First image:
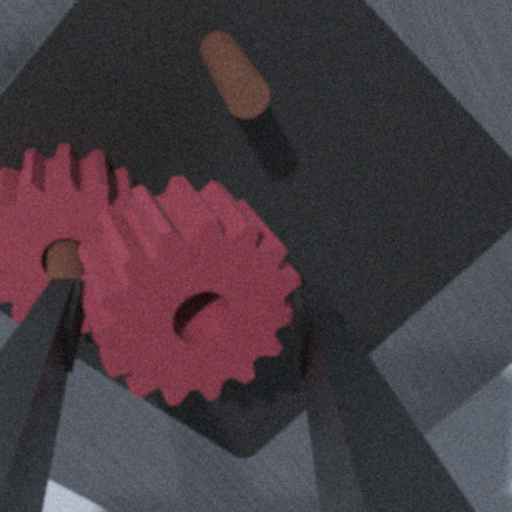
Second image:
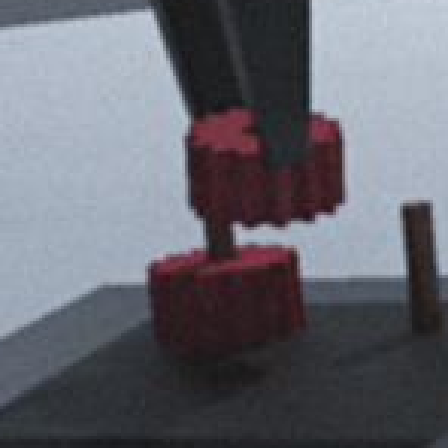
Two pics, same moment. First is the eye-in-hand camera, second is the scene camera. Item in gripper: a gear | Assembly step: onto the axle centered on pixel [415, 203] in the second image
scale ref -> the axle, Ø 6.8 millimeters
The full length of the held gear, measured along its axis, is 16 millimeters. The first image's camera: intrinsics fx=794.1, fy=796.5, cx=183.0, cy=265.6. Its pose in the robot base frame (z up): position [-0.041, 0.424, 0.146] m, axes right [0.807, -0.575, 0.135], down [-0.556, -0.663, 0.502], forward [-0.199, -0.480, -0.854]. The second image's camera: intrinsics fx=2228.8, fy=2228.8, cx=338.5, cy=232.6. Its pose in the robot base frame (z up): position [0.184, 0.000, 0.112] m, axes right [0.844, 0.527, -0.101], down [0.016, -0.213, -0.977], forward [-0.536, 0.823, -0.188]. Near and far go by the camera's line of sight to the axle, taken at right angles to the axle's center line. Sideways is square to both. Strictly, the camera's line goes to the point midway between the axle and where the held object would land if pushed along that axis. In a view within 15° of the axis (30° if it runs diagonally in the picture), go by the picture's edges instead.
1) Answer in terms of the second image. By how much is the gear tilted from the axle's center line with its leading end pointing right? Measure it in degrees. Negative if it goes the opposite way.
-3.7
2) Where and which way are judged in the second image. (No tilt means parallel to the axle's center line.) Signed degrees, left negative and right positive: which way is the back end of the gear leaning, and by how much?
+3.7°
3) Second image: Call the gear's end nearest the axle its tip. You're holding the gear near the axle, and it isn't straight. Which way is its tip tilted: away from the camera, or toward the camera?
away
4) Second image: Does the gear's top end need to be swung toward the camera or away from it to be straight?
The top end needs to be swung away from the camera.
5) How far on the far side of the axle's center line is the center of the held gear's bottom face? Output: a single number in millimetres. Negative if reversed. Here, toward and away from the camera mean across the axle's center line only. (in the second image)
1.5
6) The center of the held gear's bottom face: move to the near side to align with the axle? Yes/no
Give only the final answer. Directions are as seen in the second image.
yes
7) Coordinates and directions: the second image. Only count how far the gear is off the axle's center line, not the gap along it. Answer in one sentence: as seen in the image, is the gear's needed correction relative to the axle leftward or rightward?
Its needed correction is rightward.
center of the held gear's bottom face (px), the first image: (170, 266)
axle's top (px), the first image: (247, 97)
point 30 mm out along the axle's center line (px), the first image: (299, 178)
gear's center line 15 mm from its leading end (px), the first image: (200, 316)
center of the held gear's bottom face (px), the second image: (266, 203)
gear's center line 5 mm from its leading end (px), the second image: (265, 179)
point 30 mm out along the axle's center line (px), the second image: (401, 55)
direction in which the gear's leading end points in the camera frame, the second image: [0.03, 0.94, 0.34]
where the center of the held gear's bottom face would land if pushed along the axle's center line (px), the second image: (268, 217)
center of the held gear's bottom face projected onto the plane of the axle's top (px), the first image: (168, 258)
